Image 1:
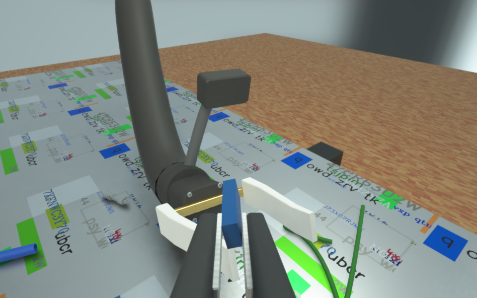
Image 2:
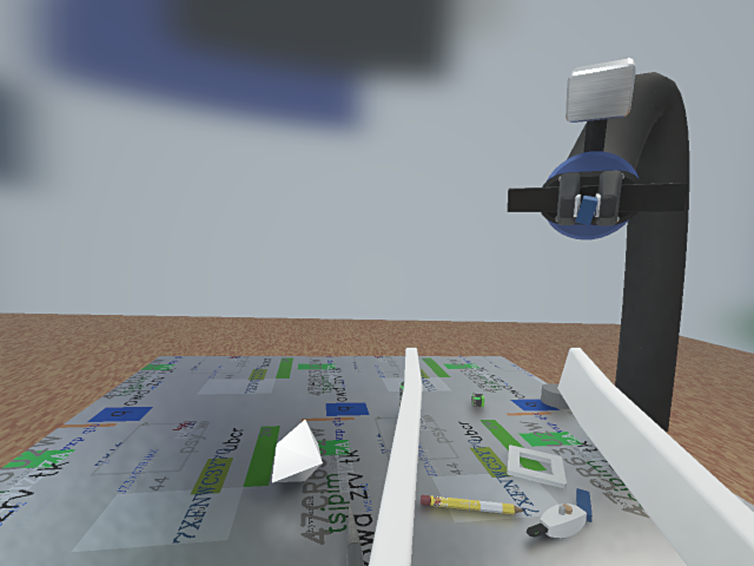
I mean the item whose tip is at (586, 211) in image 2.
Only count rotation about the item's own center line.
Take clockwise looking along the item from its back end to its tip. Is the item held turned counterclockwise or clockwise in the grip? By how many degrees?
13° counterclockwise
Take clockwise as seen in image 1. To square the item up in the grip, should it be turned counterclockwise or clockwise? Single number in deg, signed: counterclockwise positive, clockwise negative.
-13
